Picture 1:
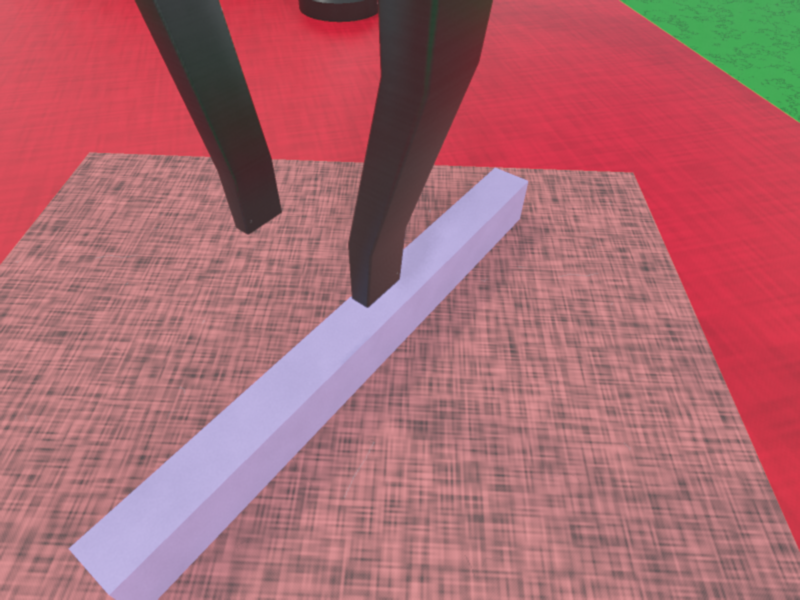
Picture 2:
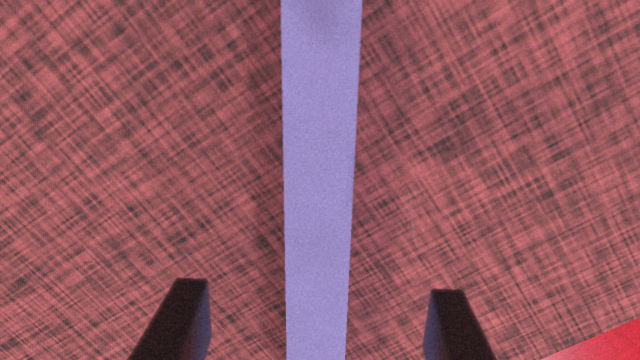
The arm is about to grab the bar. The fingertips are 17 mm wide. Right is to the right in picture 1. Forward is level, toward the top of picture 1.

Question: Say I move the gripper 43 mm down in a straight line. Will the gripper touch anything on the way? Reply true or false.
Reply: false
